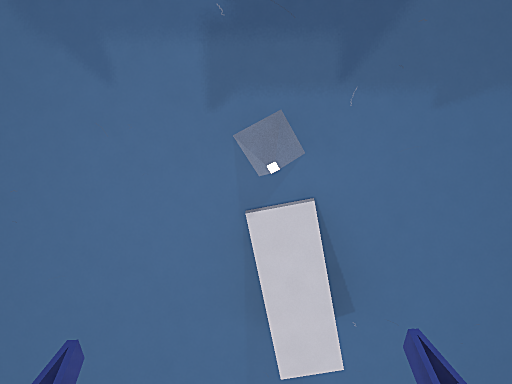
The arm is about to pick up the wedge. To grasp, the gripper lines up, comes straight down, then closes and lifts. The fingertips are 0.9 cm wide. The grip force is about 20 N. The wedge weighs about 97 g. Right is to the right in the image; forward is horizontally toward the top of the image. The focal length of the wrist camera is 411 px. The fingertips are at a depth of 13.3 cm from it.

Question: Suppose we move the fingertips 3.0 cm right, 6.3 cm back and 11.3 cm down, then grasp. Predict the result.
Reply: It's held firmly, and lifts cleanly.

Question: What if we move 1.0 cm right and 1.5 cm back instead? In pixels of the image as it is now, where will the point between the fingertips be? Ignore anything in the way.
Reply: (275, 371)
